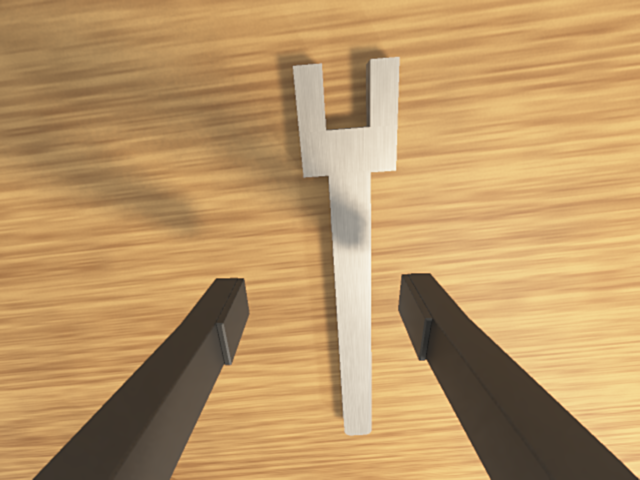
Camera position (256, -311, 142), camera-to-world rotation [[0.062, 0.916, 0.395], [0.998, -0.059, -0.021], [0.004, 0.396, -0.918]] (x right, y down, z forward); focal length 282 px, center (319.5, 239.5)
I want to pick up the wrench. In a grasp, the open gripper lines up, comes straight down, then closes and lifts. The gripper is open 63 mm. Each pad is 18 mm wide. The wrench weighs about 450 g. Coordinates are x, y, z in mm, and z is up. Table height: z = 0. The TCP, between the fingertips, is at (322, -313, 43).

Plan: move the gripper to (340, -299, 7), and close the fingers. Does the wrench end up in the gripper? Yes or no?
Yes

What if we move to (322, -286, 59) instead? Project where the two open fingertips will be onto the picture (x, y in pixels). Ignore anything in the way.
(311, 317) and (486, 313)

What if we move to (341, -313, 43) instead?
(255, 331) and (397, 327)
